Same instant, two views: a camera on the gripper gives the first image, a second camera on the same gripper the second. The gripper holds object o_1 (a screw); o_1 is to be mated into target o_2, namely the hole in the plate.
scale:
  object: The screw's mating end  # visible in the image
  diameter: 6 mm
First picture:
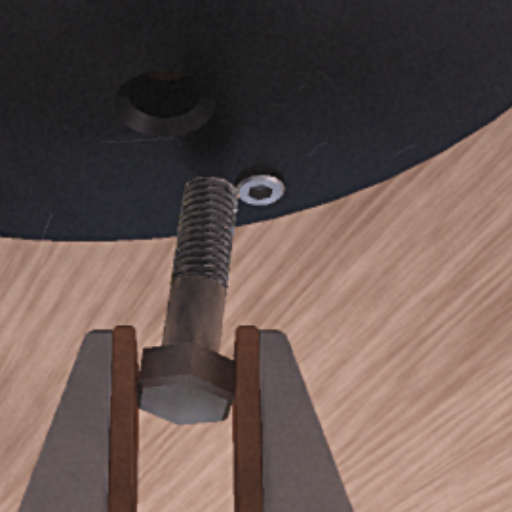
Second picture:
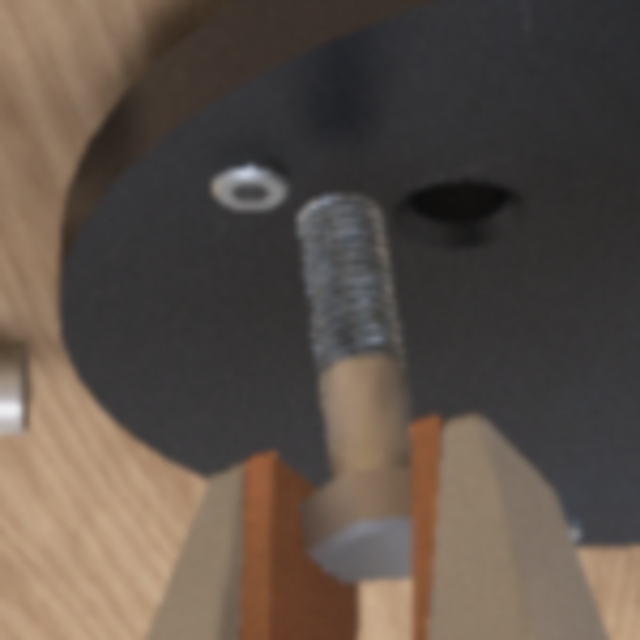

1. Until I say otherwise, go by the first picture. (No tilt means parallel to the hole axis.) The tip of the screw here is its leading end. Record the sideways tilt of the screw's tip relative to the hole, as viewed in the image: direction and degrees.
Right, 7°
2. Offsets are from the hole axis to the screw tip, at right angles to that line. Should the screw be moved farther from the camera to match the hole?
No
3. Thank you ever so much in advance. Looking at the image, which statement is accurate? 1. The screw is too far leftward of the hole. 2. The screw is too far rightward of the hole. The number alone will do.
2
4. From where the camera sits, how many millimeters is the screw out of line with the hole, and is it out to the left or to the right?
5 mm, to the right
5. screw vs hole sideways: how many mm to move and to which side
5 mm, left
